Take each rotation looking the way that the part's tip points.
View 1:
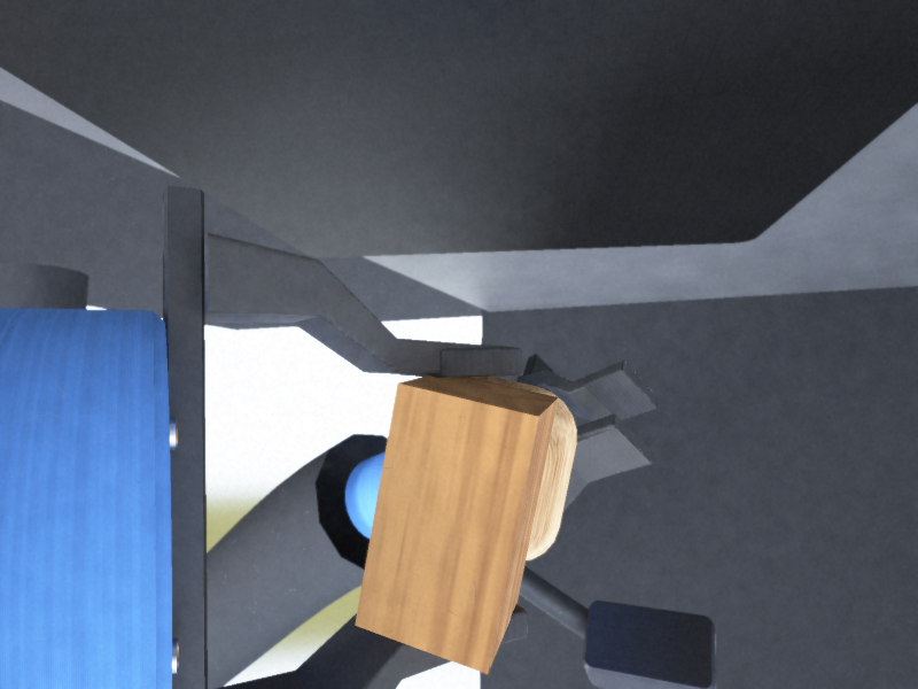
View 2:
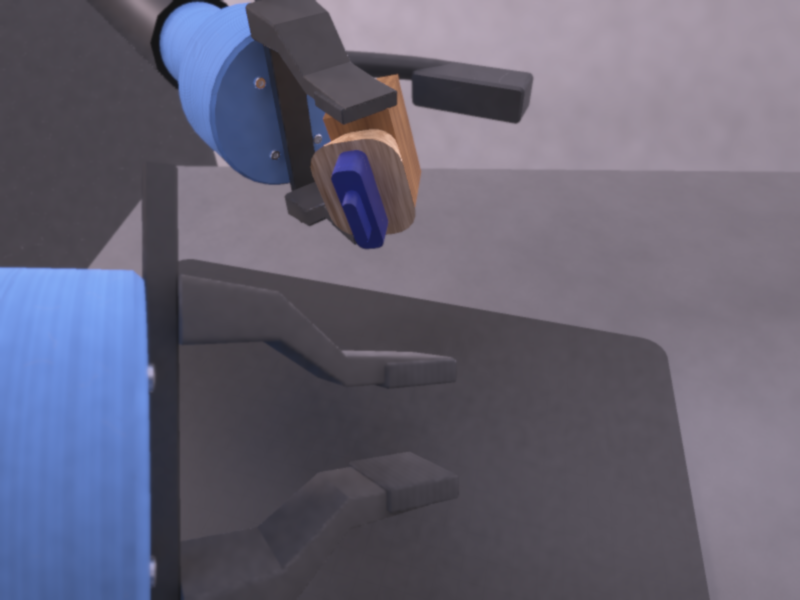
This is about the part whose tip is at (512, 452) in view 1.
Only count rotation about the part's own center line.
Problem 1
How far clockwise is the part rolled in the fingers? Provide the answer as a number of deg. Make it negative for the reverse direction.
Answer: 13

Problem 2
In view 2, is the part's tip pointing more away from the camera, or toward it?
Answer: Toward
